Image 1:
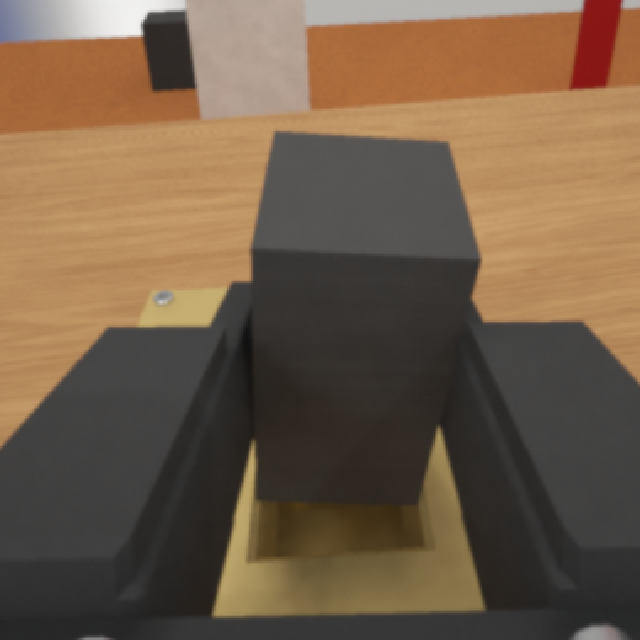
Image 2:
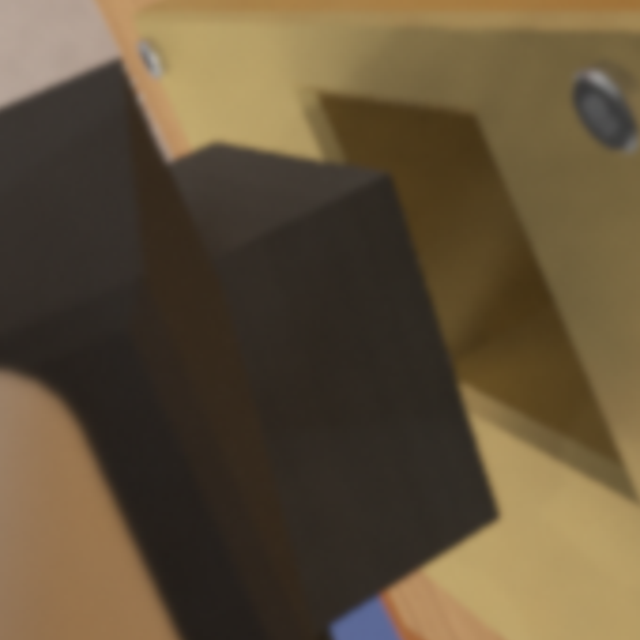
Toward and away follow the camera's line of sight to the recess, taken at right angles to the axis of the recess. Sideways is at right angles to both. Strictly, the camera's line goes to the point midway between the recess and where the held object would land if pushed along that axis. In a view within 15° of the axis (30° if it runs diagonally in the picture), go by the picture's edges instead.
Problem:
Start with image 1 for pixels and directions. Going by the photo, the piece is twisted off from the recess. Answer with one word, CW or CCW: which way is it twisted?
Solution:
CW

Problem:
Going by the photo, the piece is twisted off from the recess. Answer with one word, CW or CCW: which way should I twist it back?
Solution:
CCW

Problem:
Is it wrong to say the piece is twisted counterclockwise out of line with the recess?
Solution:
Yes

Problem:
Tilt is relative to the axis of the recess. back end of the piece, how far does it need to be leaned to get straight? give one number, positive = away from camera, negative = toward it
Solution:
+6.3°

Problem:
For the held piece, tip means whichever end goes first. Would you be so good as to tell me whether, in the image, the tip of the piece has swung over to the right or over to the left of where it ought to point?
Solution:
It has swung 4.9° over to the left.

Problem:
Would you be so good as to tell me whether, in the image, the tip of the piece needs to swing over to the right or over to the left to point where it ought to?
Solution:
It needs to swing 4.9° over to the right.

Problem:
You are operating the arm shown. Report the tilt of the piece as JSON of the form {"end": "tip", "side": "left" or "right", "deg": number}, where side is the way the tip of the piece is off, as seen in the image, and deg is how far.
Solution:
{"end": "tip", "side": "left", "deg": 4.9}

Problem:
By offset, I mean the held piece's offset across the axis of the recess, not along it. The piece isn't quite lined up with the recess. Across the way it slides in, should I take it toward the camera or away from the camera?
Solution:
toward
